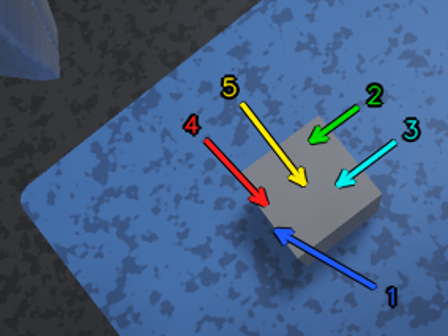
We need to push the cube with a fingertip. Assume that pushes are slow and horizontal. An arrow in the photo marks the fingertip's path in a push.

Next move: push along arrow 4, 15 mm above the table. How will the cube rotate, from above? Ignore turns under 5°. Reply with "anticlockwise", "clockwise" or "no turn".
anticlockwise
